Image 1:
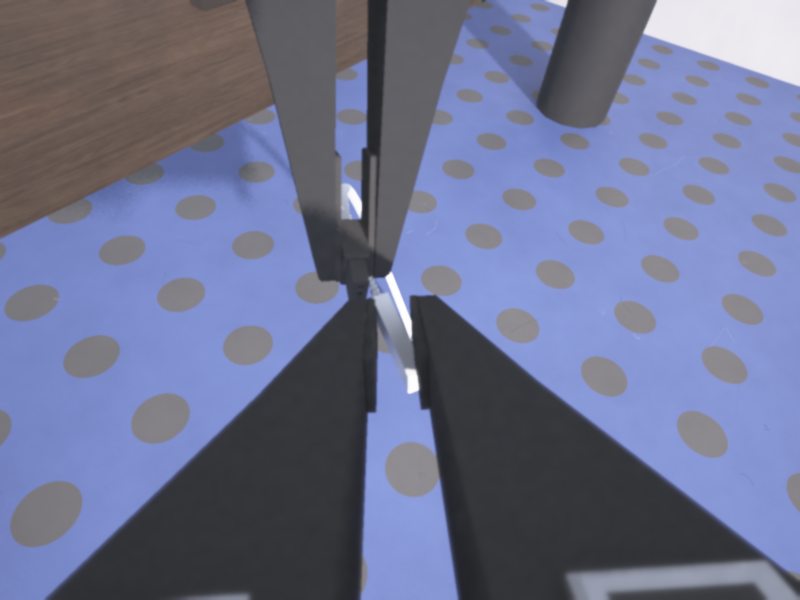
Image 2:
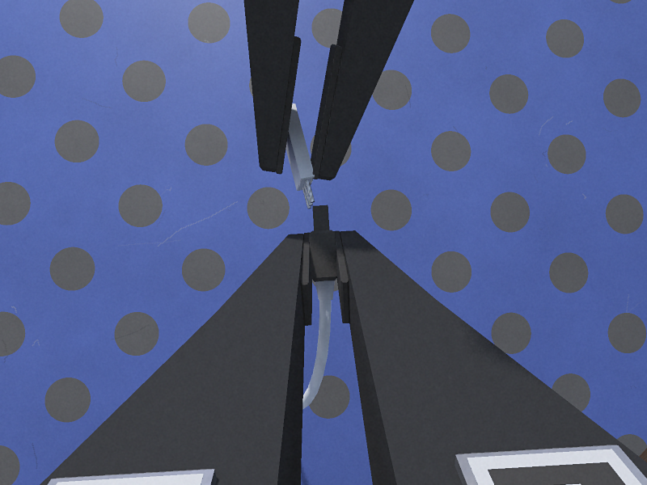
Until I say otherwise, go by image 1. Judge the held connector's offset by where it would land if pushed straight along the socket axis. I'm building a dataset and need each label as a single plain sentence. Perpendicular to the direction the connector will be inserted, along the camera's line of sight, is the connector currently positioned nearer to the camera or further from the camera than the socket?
It is positioned nearer to the camera.

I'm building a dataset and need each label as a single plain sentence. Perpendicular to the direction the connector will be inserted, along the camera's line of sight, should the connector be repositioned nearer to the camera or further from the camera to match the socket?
It should be repositioned further from the camera.

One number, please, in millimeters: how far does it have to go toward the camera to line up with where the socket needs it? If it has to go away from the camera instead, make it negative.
-4.3 mm

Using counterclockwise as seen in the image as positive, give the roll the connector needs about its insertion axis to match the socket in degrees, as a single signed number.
-11.0

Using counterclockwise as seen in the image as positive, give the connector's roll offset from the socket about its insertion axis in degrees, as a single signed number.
11.0

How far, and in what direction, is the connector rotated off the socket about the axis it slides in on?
11.0 degrees counterclockwise

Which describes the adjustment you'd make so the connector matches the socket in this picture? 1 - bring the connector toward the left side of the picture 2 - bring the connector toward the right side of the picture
1

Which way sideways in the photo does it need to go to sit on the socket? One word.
left

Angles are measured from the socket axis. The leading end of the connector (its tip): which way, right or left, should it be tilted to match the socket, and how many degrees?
Right, 11.0°

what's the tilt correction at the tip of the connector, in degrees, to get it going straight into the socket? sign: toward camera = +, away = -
-2.9°
